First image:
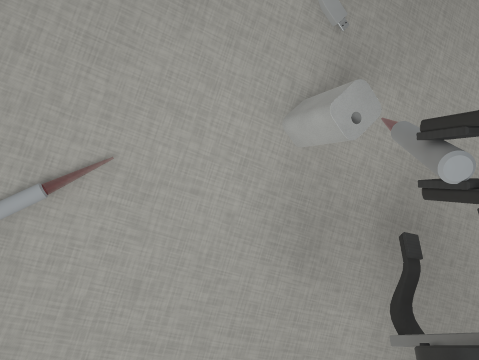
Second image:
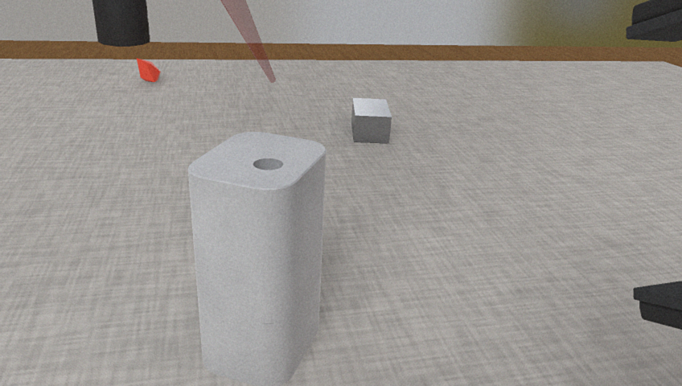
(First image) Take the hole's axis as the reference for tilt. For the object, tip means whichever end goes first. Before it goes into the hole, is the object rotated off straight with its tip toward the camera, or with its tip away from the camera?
It's rotated with its tip away from the camera.
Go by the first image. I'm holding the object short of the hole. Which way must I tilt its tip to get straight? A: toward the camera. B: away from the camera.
A
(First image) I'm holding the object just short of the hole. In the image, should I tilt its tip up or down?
Down
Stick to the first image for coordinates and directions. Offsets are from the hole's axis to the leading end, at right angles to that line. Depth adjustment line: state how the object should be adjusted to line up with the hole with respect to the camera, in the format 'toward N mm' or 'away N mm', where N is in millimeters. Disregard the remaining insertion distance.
away 1.2 mm
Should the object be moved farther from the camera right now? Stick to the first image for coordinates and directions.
Yes
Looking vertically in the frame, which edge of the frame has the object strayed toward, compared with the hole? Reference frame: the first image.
The bottom edge
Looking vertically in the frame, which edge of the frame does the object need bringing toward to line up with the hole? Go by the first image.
The top edge
